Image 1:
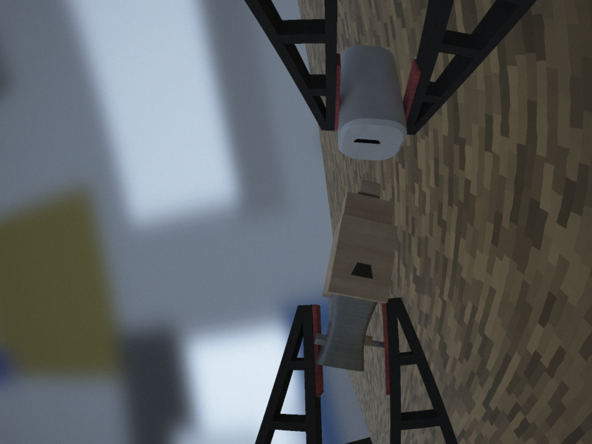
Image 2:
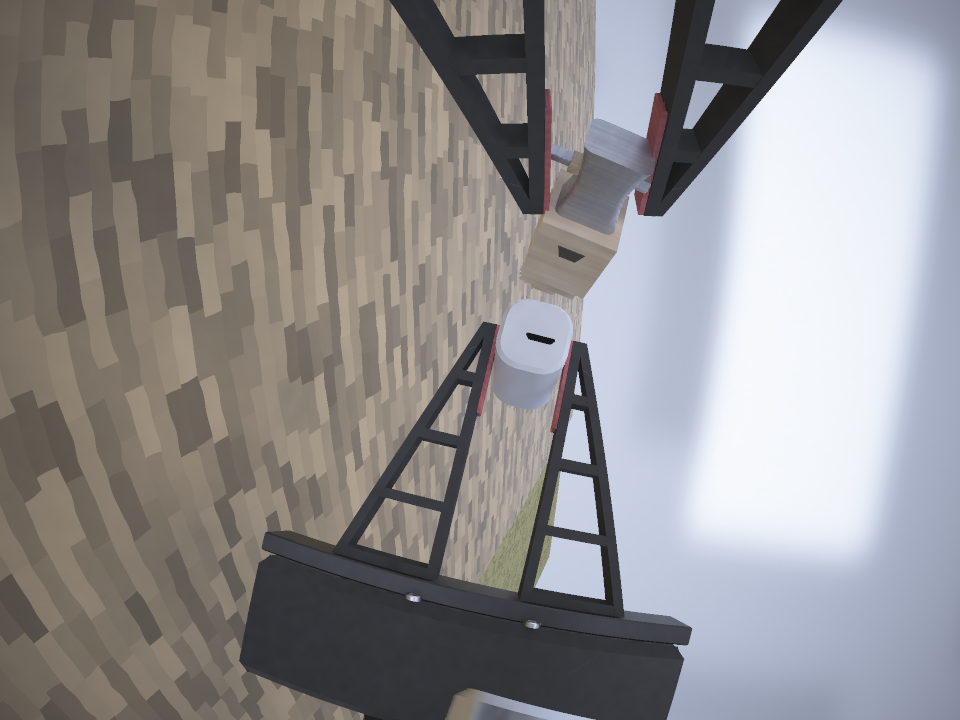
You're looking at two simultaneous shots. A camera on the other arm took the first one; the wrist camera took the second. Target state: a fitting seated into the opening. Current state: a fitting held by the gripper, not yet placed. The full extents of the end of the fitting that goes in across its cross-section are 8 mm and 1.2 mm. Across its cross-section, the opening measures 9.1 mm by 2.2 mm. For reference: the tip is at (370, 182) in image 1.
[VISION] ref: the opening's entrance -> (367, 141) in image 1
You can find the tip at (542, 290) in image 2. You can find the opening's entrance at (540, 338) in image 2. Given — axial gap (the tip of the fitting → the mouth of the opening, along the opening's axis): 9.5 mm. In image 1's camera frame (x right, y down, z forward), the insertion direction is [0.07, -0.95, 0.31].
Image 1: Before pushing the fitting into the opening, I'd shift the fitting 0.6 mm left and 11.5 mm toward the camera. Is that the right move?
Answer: No. Swing the fitting's tail end 8.1° right and 2.2° away from the camera, pivoting on its tip. Twist it 3.3° counterclockwise, as seen from its tail end. Then make that move, and push it straight in.
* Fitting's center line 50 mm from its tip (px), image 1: (346, 328)
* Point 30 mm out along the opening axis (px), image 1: (369, 228)
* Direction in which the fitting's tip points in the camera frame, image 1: [0.21, -0.93, 0.31]
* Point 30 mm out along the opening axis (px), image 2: (554, 287)
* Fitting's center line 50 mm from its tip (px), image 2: (601, 183)
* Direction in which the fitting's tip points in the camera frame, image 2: [-0.14, 0.33, 0.93]
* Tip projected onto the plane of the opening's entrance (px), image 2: (539, 305)
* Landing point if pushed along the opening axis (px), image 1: (369, 158)
